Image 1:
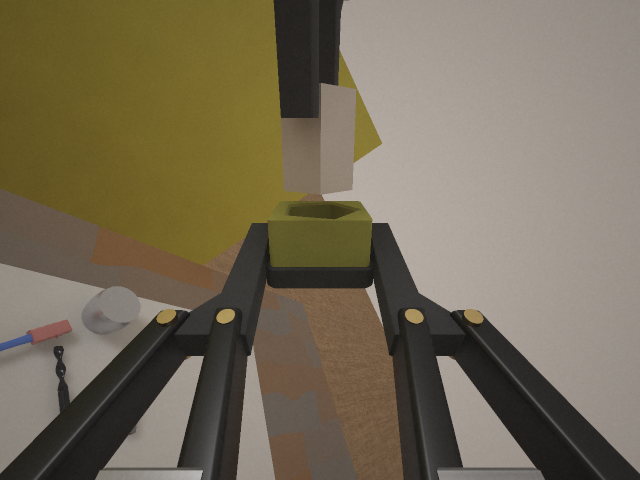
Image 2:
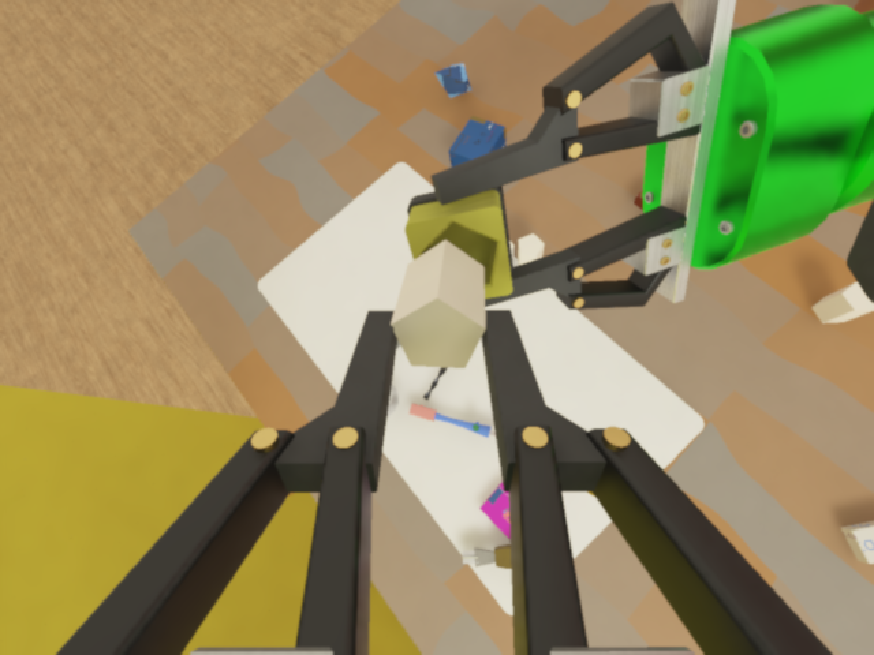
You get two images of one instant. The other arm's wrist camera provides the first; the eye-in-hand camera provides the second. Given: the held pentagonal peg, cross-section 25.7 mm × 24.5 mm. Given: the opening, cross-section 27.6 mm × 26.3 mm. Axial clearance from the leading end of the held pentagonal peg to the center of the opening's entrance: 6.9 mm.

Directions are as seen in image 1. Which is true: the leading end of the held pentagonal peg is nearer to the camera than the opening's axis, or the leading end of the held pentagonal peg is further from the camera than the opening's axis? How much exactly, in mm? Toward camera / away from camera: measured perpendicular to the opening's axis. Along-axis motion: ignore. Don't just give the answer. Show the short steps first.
Image 1: leading end at (317,188), opening at (319,209)
Image 2: leading end at (445,276), opening at (460,261)
Let g be the gap along the axis, d the offset away from image 1's camera, and s the offset to the right in image 1
s ≈ -0.9 mm
In image 1 it looks 7.9 mm out along the axis: 0.98 g + 0.22 d = 7.9
In image 2 it looks -5.0 mm across the axis (right is positive): -0.97 d - 0.26 s = -5.0
Solving: g = 6.8 mm, d = 5.4 mm
Answer: Further, 5.4 mm
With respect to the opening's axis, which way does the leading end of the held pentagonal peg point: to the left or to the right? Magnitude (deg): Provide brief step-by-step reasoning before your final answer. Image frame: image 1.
Leading end at (317,188)
20 mm back along its center line: (317,133)
If it were straight, that would be at (317,133)
The difference has a component of 0.0 px to the left
At about 2.74 px/mm, that's 0.0 / 2.74 = 0.0 mm
Its back end leans asin(0.0 / 20) = 0° that way
Answer: 0 degrees
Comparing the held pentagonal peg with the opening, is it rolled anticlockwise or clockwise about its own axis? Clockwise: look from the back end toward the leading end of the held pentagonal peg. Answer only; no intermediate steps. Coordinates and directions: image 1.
Clockwise
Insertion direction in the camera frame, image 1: [0.00, 0.95, 0.32]
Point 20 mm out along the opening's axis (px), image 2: (458,291)
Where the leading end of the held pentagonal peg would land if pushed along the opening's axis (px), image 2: (446,266)
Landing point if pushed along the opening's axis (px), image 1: (317,206)
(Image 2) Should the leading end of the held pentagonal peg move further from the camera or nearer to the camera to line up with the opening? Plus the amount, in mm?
Nearer, 2.4 mm
